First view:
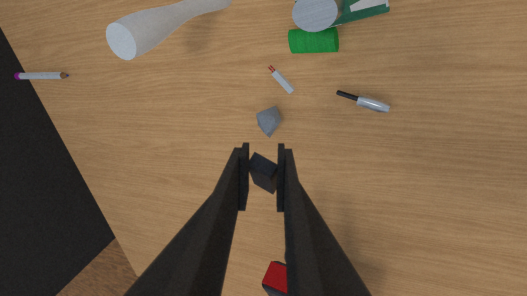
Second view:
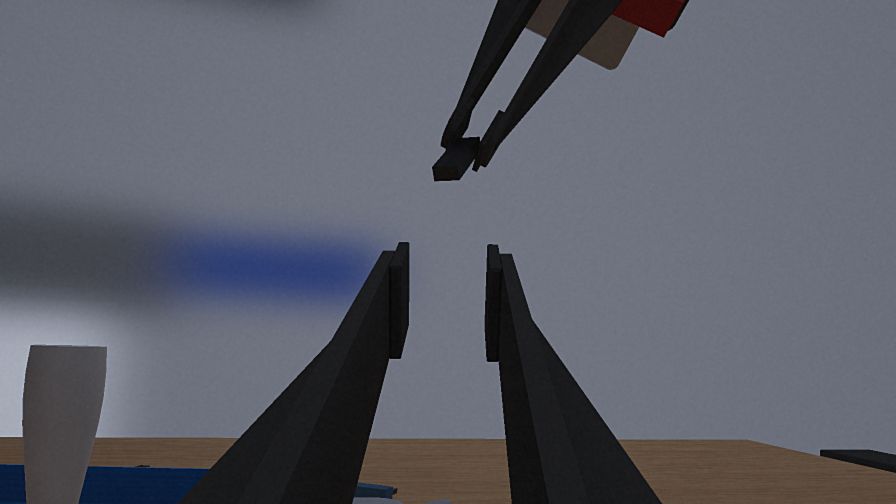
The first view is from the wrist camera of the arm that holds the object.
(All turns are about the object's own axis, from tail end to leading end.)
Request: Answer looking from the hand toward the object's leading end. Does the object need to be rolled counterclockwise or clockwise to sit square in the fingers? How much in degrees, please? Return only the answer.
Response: counterclockwise, 29 deg
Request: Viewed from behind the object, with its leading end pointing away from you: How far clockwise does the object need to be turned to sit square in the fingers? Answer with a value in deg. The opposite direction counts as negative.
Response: -29
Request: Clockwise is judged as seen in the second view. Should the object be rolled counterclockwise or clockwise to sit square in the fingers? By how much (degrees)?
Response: clockwise, 29 deg
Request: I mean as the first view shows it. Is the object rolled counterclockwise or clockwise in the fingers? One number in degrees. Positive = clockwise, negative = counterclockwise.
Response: 29
